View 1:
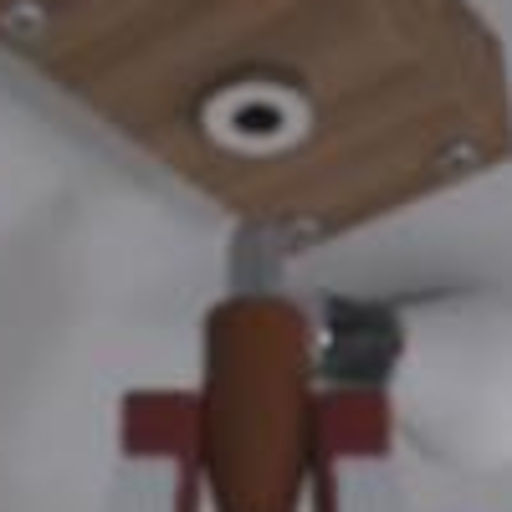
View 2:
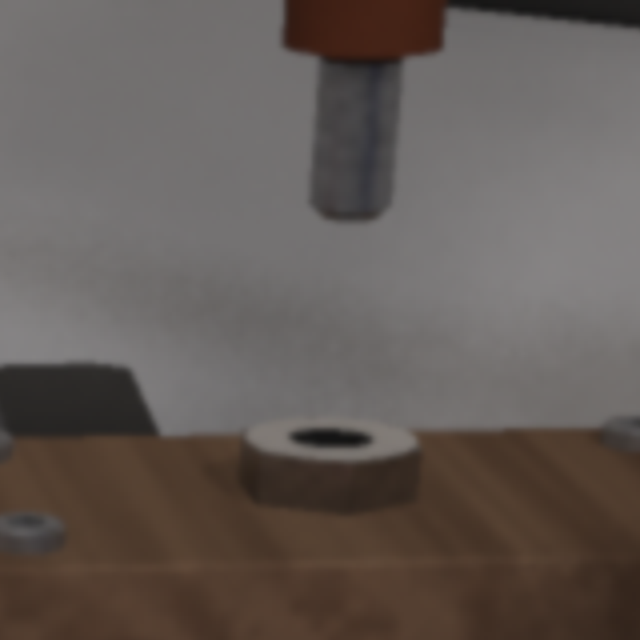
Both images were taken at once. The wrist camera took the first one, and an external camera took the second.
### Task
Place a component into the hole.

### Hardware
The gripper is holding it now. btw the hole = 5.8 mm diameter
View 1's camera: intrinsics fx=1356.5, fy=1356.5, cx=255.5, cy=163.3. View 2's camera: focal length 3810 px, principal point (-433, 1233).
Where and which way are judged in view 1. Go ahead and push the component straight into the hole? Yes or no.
Yes. It's lined up and straight, so guide it straight in.
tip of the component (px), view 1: (256, 230)
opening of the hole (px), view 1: (257, 119)
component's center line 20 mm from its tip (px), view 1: (256, 404)
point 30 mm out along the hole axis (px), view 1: (257, 358)
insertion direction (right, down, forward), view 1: [0.00, -0.78, 0.62]
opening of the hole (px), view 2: (330, 438)
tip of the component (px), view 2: (349, 216)
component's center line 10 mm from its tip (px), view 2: (361, 62)
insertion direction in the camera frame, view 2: [0.01, 0.90, 0.43]
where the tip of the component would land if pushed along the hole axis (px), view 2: (331, 438)
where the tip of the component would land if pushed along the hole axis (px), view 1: (256, 119)
